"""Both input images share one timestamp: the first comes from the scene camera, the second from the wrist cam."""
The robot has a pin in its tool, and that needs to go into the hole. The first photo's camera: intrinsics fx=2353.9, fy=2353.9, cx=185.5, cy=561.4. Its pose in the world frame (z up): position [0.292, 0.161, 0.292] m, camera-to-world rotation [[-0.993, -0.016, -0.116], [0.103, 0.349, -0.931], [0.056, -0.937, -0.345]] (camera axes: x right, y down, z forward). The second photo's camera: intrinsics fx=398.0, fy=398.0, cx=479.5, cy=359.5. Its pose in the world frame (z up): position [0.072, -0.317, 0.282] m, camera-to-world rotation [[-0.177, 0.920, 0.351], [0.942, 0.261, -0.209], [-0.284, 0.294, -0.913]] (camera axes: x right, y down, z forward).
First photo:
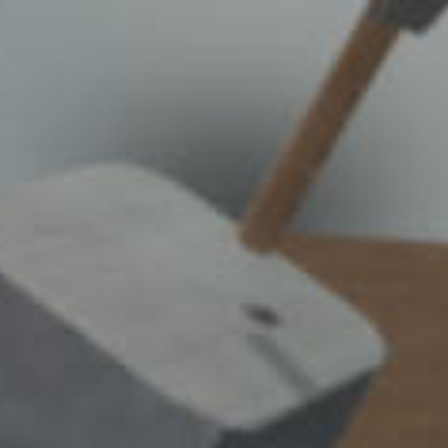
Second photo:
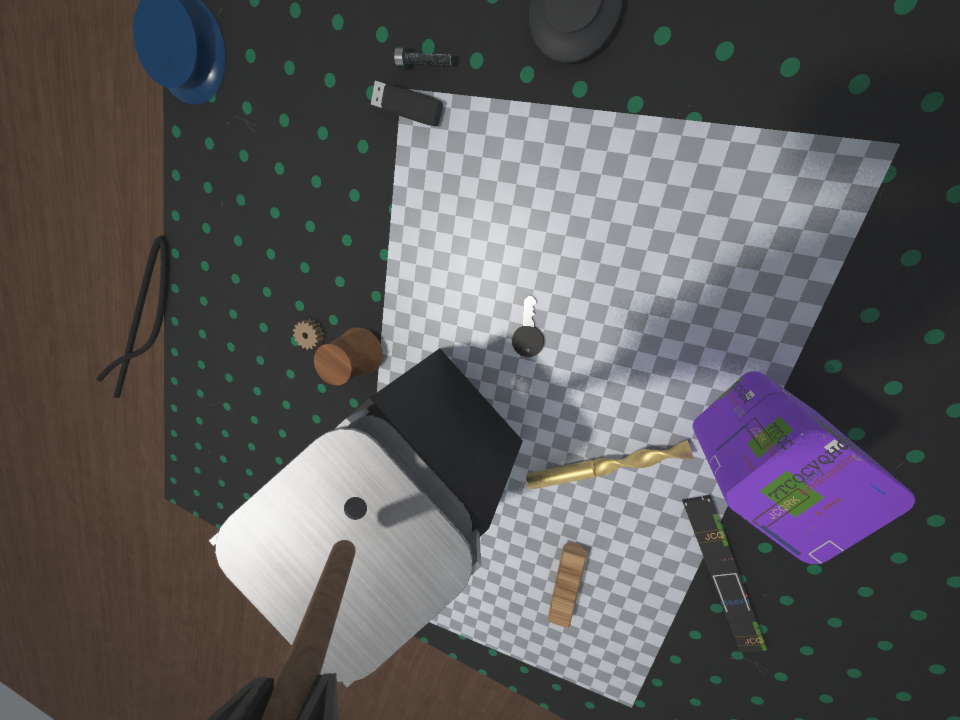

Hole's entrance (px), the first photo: (261, 314)
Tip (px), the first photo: (255, 242)
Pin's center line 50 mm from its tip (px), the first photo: (353, 72)
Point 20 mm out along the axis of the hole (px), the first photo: (297, 246)
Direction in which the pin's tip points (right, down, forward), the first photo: [-0.42, 0.68, 0.60]
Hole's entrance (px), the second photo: (355, 508)
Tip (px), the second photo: (343, 551)
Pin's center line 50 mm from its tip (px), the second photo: (312, 640)
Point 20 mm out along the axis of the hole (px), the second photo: (341, 527)
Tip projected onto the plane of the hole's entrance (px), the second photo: (355, 531)
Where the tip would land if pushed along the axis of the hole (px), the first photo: (223, 304)
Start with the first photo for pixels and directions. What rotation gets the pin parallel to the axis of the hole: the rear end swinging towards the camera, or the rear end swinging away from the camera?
Away
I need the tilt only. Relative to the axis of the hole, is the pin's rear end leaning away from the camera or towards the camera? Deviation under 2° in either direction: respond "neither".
Towards
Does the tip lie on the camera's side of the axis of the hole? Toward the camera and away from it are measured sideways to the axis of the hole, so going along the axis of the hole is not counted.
Yes
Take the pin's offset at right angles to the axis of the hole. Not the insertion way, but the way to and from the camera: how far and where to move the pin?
5 mm farther from the camera
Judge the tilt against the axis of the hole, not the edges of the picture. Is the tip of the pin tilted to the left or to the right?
The tip is tilted to the left.
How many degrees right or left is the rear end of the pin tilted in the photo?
2° right.
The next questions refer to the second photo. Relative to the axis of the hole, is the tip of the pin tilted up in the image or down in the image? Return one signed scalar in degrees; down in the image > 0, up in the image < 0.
-1
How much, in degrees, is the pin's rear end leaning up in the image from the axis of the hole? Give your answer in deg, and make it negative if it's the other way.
-1
